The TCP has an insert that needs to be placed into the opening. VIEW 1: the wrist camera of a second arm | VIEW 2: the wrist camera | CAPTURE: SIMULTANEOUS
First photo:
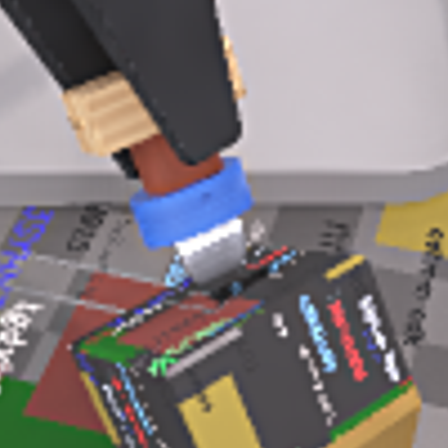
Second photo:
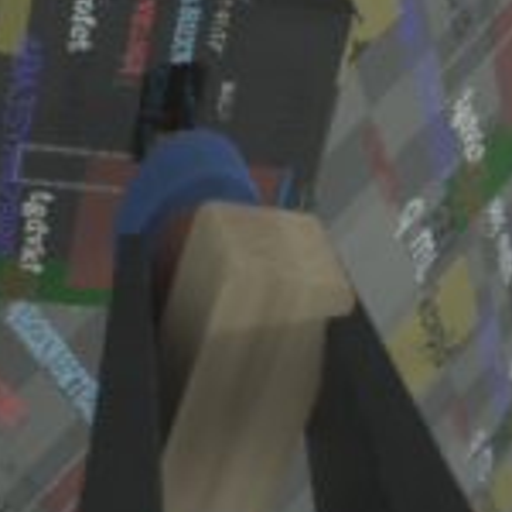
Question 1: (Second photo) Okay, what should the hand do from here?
Tilt the insert's tail end 4° left, pivoting on its tip. Twist it 6° counterclockwise, as seen from its tail end. Move the insert 2 mm right and 4 mm towards the camera. Then push it straight in.
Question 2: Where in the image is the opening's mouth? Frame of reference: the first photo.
(242, 282)
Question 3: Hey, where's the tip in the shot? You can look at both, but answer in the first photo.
(217, 272)
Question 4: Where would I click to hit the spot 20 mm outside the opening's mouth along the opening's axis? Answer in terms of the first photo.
(209, 199)
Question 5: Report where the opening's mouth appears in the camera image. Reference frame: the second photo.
(167, 118)
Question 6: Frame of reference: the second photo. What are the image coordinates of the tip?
(162, 166)
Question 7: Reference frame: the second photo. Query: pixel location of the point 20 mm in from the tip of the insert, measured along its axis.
(191, 256)
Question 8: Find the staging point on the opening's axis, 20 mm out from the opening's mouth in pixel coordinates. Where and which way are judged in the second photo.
(185, 204)
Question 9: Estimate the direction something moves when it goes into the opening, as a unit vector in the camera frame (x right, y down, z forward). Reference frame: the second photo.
[-0.07, -0.44, 0.89]
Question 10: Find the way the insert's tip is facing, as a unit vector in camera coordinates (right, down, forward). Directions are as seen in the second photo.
[-0.14, -0.43, 0.89]
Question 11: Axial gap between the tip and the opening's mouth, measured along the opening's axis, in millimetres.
5 mm
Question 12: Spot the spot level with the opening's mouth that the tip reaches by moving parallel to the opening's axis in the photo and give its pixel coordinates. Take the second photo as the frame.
(158, 146)
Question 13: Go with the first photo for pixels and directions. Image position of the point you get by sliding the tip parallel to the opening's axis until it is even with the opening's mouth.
(225, 291)
